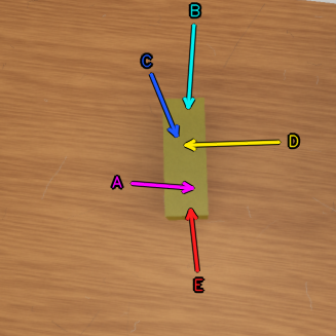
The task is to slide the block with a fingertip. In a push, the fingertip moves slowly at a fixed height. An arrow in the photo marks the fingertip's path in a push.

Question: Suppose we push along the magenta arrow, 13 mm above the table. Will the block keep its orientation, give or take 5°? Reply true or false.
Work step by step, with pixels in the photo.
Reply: The push goes from (132, 183) to (191, 188).
In the photo, it goes mostly right.
The center of mass is at (185, 160).
The push's line passes below the center of mass.
Pushing right, below the center of mass, turns it counterclockwise.
Answer: false
